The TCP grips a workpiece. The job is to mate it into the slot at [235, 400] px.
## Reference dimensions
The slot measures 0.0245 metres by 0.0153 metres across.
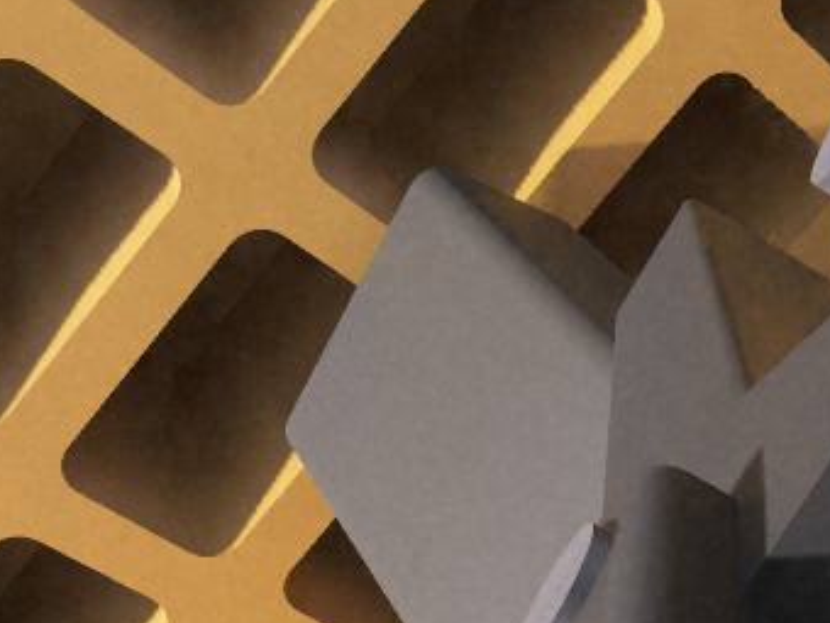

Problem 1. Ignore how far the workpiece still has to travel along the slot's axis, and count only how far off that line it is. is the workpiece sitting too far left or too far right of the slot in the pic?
too far right

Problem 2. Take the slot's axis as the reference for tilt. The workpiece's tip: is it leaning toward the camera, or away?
toward

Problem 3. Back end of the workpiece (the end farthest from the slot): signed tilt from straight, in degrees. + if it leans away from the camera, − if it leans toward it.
2°

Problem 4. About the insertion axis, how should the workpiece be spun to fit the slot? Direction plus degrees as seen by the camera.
CW 11°

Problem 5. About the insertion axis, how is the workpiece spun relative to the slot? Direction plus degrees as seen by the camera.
CCW 11°

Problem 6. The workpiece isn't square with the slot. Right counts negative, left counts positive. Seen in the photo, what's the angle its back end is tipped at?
-7°

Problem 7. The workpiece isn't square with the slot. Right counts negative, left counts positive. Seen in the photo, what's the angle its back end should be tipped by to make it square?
7°
